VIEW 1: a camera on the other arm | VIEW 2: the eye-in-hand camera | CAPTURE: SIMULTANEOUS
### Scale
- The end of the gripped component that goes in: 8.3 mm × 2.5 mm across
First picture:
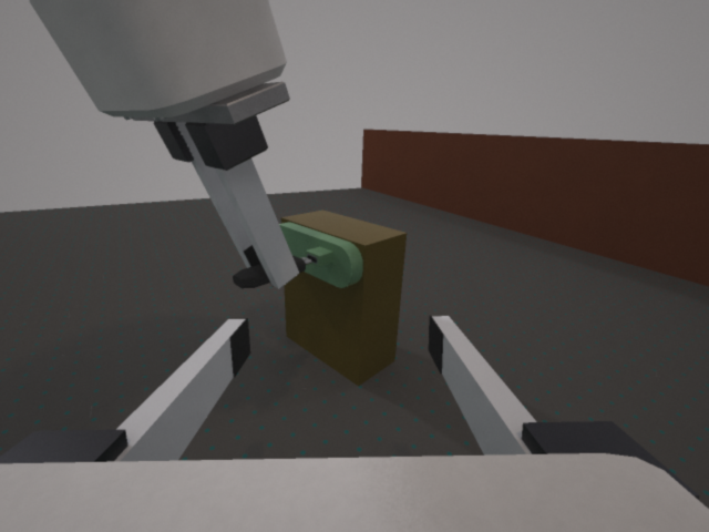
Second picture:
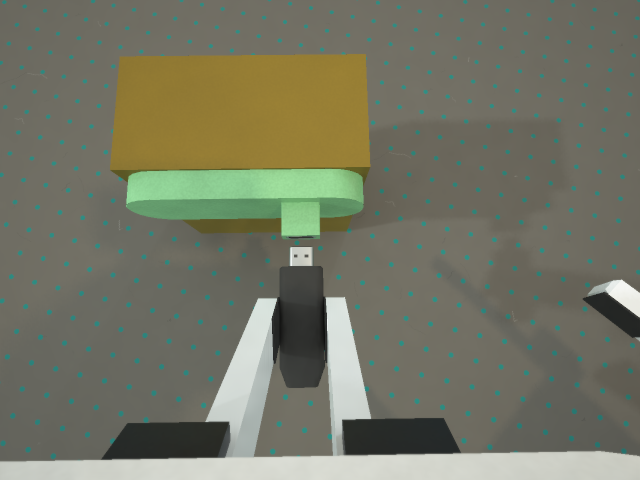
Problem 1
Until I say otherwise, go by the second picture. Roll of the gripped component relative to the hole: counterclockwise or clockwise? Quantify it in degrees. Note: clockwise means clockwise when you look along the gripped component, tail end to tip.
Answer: 0°
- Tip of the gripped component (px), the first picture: (307, 260)
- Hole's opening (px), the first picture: (312, 258)
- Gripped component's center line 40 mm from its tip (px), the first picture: (247, 278)
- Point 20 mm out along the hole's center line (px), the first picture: (284, 266)
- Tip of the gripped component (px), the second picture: (301, 246)
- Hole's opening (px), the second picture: (301, 237)
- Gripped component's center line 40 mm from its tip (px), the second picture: (302, 367)
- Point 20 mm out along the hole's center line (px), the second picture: (301, 295)
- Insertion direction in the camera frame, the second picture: [-0.02, -0.98, 0.18]
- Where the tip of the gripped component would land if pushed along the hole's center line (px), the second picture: (301, 237)
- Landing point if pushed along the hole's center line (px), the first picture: (312, 258)
